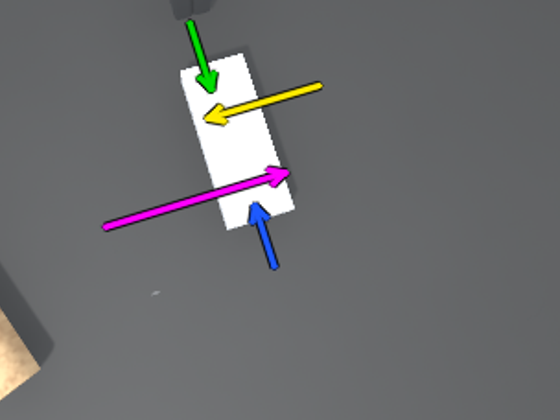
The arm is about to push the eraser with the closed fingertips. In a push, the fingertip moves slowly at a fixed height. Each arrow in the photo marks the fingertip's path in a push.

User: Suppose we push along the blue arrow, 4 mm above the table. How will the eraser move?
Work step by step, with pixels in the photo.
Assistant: The push goes from [274, 266] to [254, 205].
In the photo, it goes mostly up.
The center of mass is at [234, 141].
The push's line passes through the center of mass.
Pushing up, through the center of mass, slides it with almost no turn.
Answer: It slides along with almost no turn.
